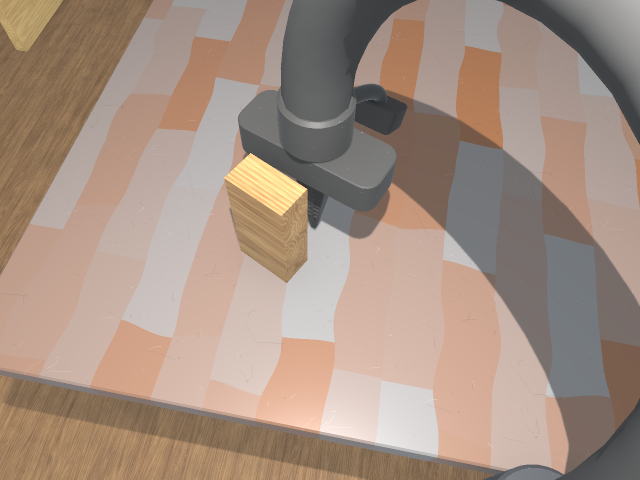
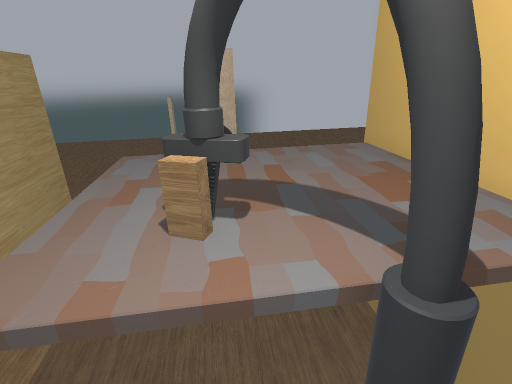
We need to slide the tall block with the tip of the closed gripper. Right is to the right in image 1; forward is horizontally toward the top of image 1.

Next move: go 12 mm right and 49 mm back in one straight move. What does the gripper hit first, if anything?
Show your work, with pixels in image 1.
Path of the gripper's tip: (314, 226) to (326, 267)
Height above the table: 8 mm to 8 mm
After 6 mm, the body of the gripper hits the tall block at (251, 159).
Answer: The tall block
